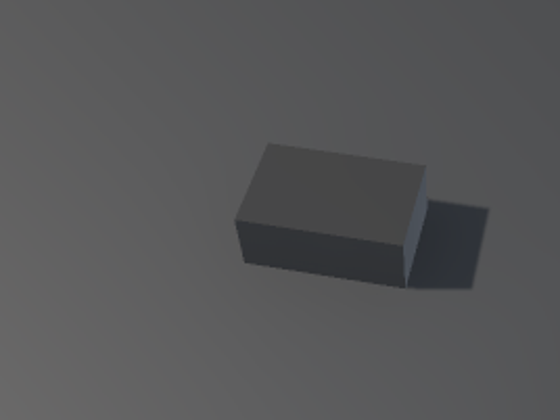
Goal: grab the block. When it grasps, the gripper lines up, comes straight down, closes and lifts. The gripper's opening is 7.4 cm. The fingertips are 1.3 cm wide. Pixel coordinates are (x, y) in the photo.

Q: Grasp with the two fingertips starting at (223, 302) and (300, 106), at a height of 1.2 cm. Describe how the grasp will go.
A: It's held firmly, and lifts cleanly.
